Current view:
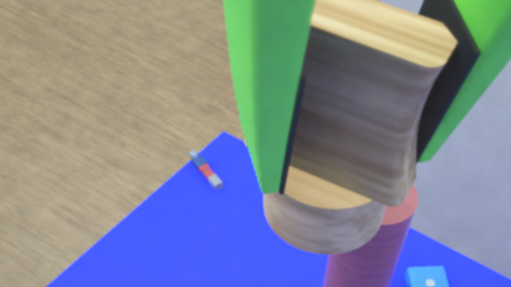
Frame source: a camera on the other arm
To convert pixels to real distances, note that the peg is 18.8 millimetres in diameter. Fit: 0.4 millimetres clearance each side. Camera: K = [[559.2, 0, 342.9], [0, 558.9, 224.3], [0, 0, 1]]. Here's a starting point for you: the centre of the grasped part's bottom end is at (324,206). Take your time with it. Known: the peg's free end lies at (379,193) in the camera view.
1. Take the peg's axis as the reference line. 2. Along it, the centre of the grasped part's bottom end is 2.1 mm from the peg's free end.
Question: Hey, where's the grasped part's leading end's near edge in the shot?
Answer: (312,253)
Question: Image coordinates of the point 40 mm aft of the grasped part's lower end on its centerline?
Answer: (343,54)
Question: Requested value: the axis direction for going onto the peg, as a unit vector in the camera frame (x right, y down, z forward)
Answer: [-0.12, 0.62, 0.78]
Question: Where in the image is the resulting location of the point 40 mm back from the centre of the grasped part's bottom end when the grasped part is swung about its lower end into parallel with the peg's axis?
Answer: (346,54)
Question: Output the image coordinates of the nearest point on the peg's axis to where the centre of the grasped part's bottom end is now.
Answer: (380,187)
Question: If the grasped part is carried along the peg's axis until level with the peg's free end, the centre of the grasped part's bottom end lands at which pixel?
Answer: (323,212)
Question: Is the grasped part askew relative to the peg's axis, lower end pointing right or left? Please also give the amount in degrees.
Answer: Right, 1°
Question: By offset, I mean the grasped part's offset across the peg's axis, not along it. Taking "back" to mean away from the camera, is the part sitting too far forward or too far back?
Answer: too far forward
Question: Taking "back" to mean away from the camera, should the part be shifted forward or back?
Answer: back
